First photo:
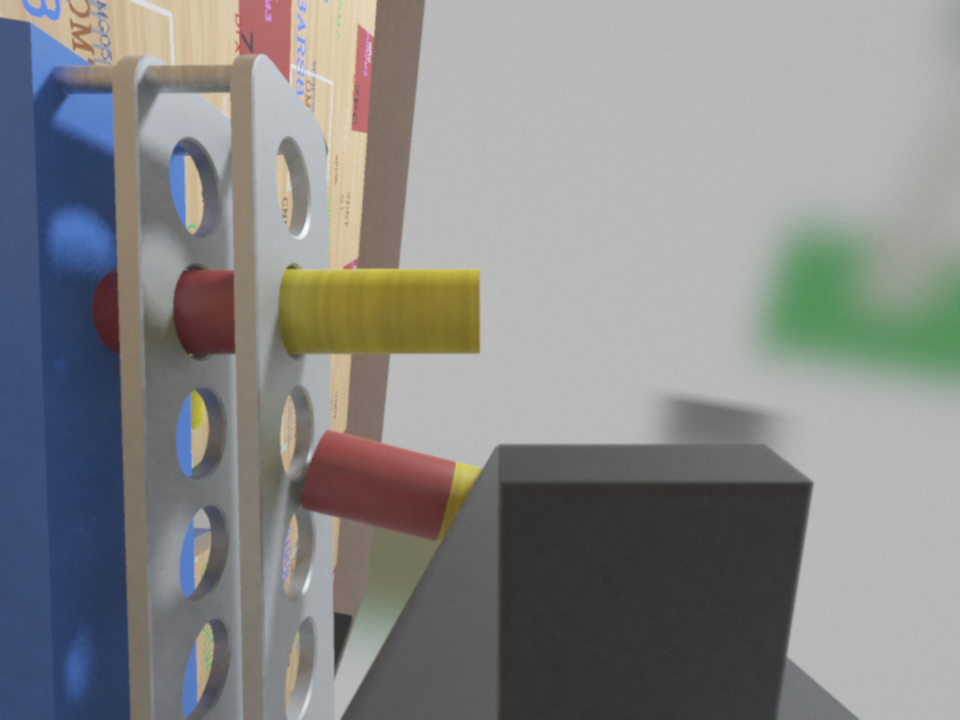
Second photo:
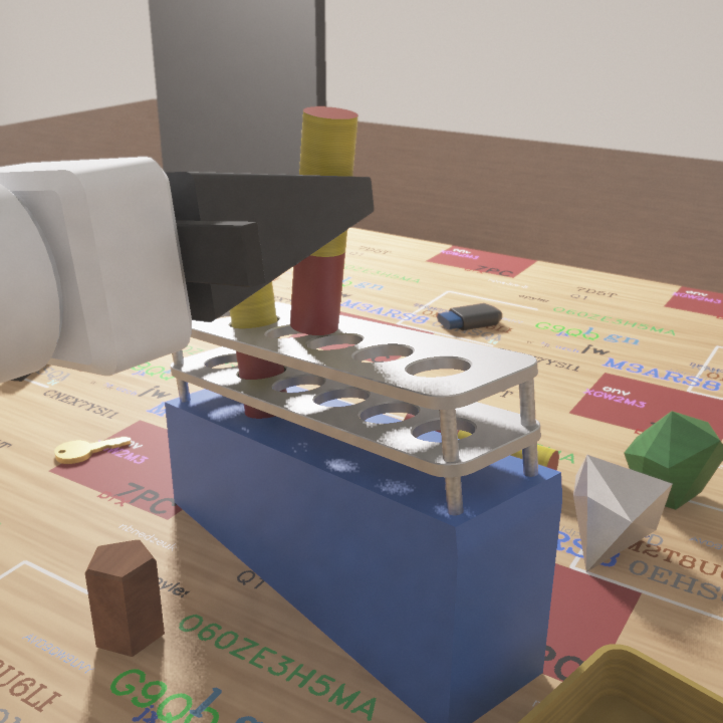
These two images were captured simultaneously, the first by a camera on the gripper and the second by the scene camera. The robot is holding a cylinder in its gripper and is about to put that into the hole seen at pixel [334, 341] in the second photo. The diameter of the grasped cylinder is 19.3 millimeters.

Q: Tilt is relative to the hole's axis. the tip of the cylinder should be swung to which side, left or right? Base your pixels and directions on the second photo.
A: right
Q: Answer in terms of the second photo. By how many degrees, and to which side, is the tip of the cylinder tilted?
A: 10° to the left
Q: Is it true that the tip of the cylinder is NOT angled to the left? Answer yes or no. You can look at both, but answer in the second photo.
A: no
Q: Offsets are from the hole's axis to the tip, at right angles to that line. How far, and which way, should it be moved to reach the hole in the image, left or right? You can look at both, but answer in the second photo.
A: 7.1 mm right
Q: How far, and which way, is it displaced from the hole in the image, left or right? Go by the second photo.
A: 7.1 mm left
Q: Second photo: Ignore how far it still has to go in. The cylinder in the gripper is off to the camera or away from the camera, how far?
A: Away from the camera, 17.6 mm.
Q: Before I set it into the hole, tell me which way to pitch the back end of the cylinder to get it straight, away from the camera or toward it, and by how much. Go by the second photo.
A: Away from the camera by 11°
